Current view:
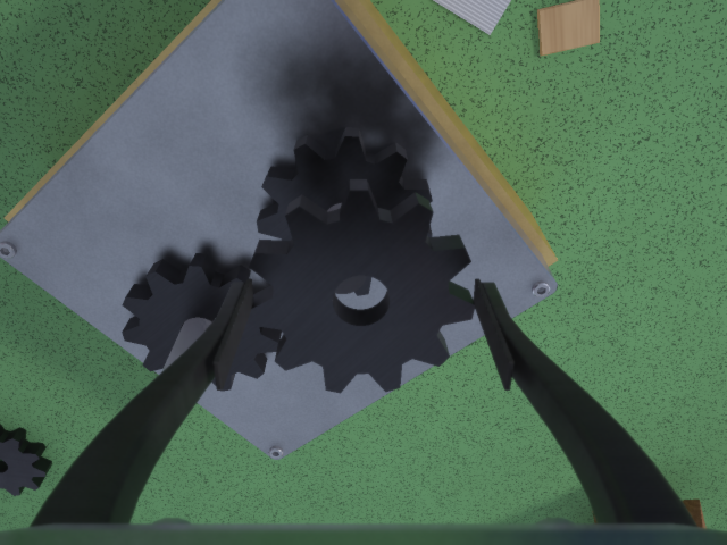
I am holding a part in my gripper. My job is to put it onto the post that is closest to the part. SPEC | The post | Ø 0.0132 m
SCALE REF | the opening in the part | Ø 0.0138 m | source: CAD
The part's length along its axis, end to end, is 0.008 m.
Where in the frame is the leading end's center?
(360, 285)
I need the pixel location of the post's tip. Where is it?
(341, 273)
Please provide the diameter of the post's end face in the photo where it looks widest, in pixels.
50 px
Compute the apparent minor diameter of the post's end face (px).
42 px
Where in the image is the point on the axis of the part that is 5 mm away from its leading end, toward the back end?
(360, 294)
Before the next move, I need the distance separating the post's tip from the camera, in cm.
15.2 cm
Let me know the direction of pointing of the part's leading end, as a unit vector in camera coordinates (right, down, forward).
[-0.02, -0.43, 0.90]
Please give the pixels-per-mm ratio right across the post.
3.8
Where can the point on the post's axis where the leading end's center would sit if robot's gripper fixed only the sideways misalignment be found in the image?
(340, 289)
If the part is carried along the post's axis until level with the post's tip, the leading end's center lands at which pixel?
(360, 269)
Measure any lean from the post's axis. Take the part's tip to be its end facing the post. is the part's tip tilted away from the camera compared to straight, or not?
yes
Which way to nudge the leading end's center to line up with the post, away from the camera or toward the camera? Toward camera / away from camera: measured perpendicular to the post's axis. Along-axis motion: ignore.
Away
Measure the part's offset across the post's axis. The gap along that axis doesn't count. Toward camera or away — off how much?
2 mm toward the camera.
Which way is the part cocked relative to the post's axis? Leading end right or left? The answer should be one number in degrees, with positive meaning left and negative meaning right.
1
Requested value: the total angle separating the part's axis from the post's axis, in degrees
6°
